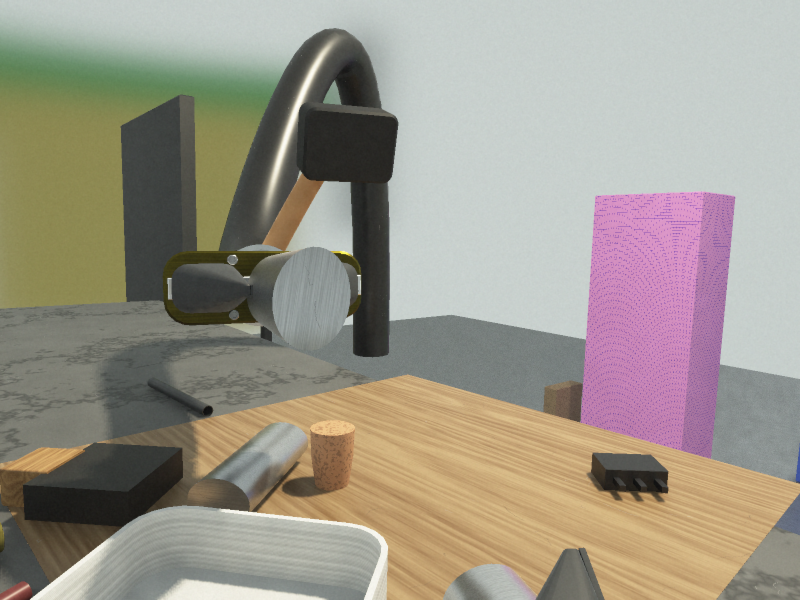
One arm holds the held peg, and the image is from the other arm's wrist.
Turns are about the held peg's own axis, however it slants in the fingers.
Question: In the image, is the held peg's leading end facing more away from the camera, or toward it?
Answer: toward
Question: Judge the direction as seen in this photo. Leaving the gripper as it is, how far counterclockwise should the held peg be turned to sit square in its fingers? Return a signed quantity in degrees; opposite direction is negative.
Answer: 10
